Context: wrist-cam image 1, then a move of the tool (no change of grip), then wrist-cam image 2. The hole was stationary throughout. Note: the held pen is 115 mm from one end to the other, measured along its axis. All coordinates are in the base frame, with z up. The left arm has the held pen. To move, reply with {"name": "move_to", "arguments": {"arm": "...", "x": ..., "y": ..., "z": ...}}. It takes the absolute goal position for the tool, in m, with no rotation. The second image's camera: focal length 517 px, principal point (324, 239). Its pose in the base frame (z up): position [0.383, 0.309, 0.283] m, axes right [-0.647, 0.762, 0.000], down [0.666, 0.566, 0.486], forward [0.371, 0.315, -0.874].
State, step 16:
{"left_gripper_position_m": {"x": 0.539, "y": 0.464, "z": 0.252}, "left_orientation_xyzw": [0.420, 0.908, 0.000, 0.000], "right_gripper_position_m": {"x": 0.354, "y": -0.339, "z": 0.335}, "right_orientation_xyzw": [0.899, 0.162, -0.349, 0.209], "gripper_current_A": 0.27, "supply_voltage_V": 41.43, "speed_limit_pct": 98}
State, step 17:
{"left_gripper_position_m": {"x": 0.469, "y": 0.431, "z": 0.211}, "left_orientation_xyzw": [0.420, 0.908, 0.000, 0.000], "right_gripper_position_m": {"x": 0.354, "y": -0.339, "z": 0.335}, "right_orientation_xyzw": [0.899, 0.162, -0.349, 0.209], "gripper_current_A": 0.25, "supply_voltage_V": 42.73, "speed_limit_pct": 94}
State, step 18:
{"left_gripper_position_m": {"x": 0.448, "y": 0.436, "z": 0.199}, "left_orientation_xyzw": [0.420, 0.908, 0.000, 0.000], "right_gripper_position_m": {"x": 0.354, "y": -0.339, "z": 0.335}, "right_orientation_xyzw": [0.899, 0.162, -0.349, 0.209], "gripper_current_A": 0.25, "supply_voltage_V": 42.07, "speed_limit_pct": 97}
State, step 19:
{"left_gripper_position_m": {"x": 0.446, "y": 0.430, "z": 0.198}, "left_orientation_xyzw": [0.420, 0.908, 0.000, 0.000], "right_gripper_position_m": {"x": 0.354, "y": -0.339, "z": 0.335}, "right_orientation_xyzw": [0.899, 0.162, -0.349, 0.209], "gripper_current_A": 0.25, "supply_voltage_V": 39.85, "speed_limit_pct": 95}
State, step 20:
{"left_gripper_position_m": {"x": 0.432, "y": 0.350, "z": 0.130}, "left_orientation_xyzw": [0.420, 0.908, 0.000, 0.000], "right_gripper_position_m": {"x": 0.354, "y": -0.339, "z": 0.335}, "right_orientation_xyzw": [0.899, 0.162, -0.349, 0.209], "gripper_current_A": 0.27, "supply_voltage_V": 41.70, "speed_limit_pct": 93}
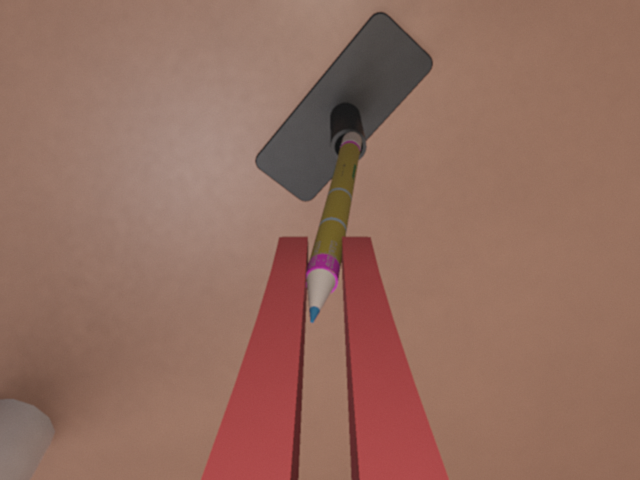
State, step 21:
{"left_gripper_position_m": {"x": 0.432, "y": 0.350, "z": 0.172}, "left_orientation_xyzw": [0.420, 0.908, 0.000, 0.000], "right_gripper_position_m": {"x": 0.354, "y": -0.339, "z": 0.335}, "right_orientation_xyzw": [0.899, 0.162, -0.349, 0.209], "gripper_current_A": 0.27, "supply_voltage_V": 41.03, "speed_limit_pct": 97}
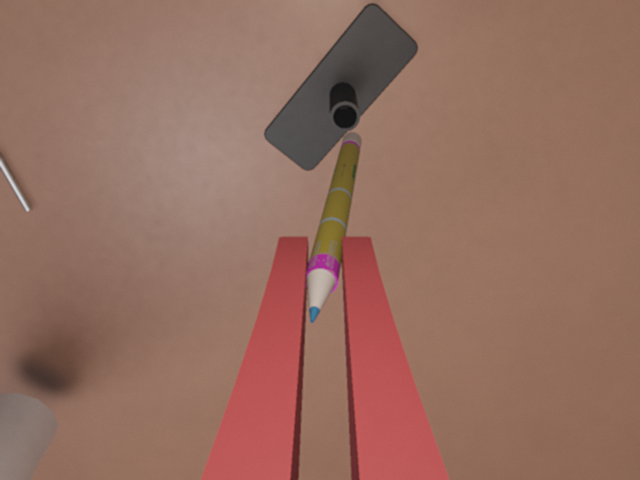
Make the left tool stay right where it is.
{"name": "move_to", "arguments": {"arm": "left", "x": 0.432, "y": 0.350, "z": 0.172}}
